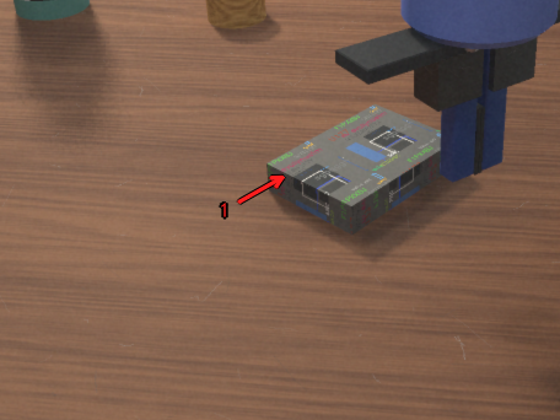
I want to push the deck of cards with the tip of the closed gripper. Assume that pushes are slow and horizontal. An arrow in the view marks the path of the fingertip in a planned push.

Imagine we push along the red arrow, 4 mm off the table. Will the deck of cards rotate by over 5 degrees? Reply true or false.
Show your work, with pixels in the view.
The push goes from (239, 201) to (282, 177).
In the view, it goes mostly right.
The center of mass is at (364, 164). Projected to the push's height, it's at (364, 170).
The push's line passes above the center of mass.
Pushing right, above the center of mass, turns it clockwise.
Answer: true
